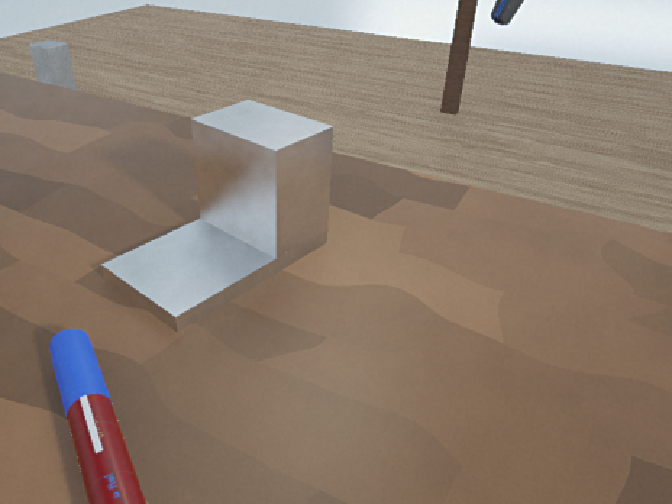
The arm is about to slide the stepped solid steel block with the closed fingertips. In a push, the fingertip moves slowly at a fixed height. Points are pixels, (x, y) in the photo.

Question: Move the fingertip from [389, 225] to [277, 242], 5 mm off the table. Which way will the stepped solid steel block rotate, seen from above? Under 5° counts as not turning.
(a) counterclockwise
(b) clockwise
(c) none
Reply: b
